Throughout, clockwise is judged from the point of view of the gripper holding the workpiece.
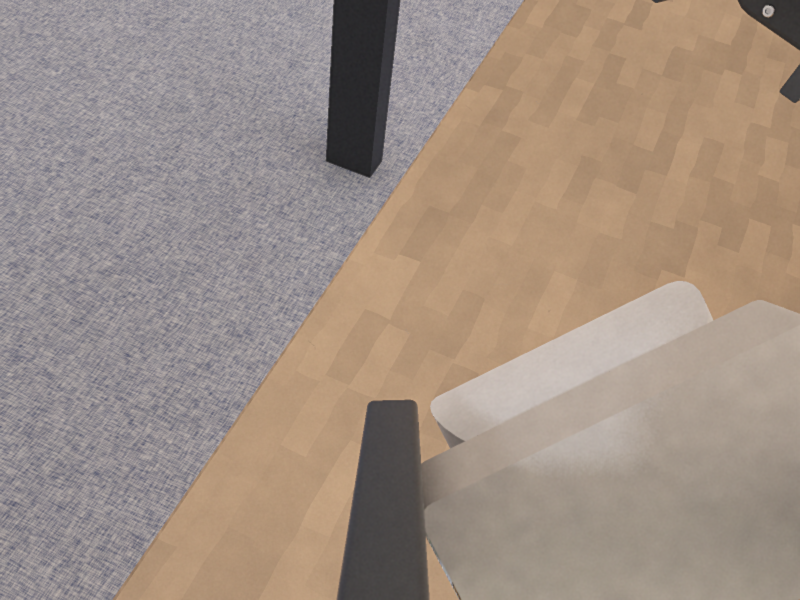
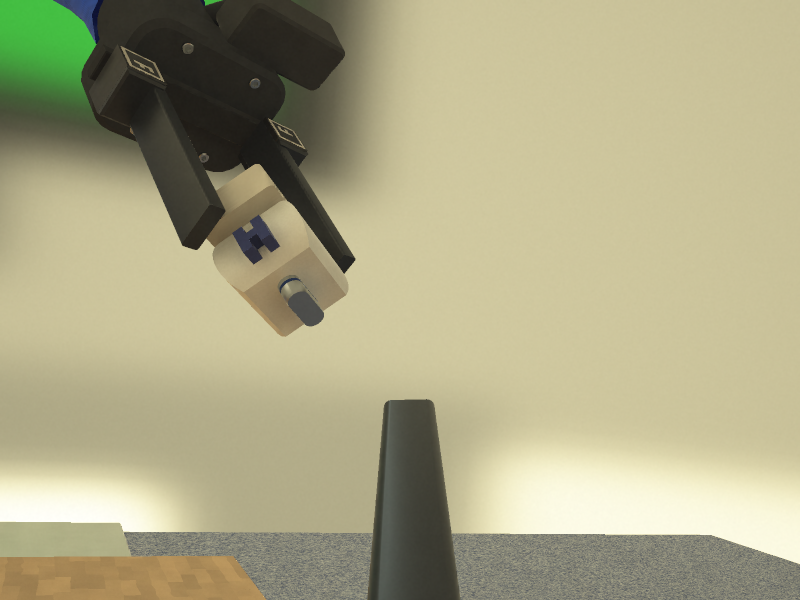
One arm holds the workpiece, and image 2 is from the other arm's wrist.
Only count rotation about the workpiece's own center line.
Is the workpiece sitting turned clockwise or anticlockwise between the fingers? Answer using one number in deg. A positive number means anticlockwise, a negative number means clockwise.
25

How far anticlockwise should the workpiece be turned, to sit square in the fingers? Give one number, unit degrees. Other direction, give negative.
-25
